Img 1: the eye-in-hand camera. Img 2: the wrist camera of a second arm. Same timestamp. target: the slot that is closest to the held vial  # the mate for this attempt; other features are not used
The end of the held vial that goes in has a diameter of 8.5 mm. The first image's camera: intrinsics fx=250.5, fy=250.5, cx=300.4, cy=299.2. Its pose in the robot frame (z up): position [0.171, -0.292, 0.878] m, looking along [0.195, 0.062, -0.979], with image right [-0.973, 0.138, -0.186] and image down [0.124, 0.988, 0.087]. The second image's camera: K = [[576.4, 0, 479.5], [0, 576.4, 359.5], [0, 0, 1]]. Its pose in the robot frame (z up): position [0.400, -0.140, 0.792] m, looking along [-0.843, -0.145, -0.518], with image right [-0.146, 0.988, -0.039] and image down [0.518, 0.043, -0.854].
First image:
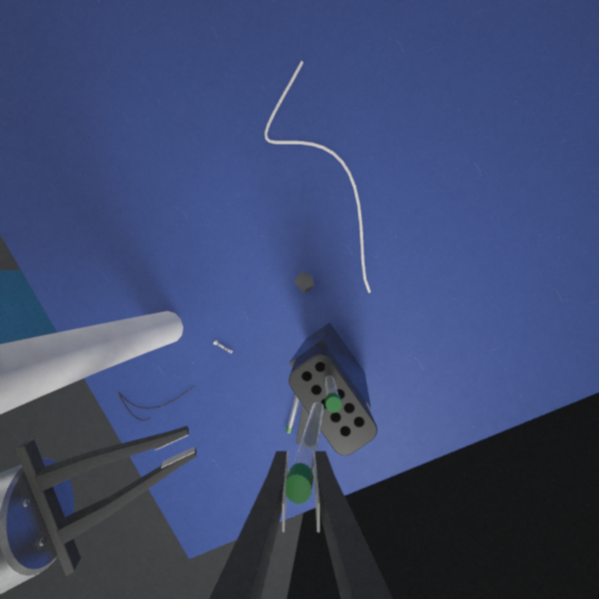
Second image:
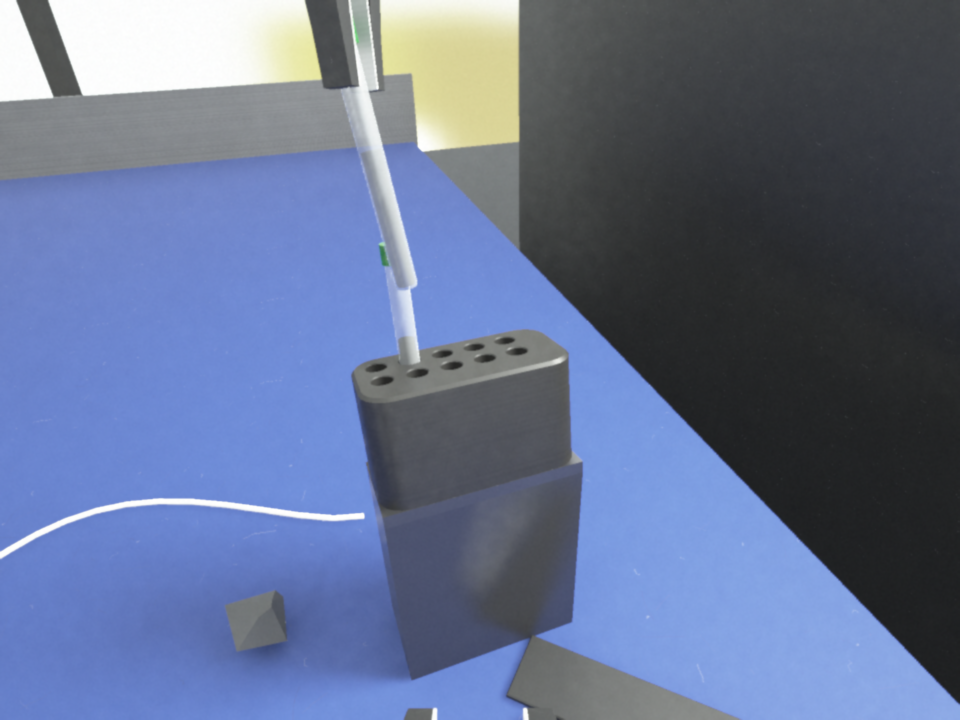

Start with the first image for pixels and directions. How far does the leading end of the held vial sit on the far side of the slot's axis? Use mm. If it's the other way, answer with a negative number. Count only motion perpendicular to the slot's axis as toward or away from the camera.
0

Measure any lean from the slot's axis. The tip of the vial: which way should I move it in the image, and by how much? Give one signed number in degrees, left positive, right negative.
5.1°

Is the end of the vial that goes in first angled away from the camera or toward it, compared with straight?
away
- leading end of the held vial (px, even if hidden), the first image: [318, 407]
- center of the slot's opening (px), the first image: [316, 389]
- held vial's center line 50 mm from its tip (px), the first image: [310, 439]
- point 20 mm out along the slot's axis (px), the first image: [316, 399]
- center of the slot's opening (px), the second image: [417, 372]
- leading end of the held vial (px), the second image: [406, 286]
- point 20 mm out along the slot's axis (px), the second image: [410, 325]
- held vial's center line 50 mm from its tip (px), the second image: [370, 150]
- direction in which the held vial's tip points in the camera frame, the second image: [0.19, 0.88, 0.44]
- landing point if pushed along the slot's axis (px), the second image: [419, 371]
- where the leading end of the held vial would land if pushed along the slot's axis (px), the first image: [317, 390]
